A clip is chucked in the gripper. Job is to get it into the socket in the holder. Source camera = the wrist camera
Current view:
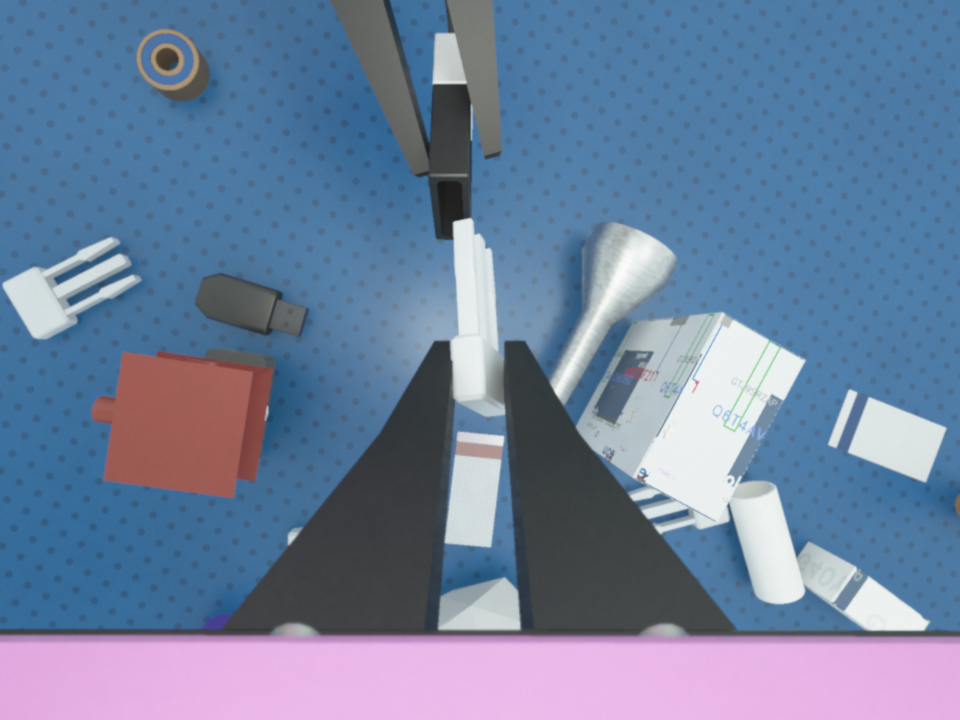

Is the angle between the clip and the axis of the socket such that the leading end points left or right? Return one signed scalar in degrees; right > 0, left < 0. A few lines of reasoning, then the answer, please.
Leading end at [473, 237]
30 mm back along its center line: [480, 350]
If it were straight, that would be at [472, 345]
The difference has a component of 8.2 px right
At about 4.24 px/mm, that's 8.2 / 4.24 = 1.9 mm
Its tail end leans asin(1.9 / 30) = 4° that way, so its leading end points left
=> -4
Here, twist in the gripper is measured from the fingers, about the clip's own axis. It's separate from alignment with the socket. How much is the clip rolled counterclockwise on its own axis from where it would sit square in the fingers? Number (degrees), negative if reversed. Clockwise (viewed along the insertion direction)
17
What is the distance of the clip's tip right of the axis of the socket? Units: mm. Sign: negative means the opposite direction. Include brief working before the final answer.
Leading end at [473, 237], socket at [451, 210]
Gap along the axis ≈ 8.0 mm
Pushed straight in, it lands at [473, 212]
Its miss has a component of 22.5 px right
Scale that way ≈ 3.85 px/mm
Offset = 22.5 / 3.85 = 5.8 mm
=> 5.8
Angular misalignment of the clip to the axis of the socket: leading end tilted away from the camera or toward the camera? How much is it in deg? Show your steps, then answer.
Leading end at [473, 237]
30 mm back along its center line: [480, 350]
If it were straight, that would be at [472, 345]
The difference has a component of 6.8 px away from the camera
At about 1.75 px/mm, that's 6.8 / 1.75 = 3.9 mm
Its tail end leans asin(3.9 / 30) = 7° that way, so its leading end points toward the camera
=> toward, 7°
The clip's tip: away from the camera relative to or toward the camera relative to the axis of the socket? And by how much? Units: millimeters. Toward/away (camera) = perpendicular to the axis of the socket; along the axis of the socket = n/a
away, 0.3 mm
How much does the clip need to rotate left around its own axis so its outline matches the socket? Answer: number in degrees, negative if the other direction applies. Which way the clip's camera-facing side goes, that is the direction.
-17
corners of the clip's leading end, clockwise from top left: [452, 222], [471, 218], [492, 251], [475, 254]
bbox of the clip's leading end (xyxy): [452, 218, 492, 254]
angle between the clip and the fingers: 48°
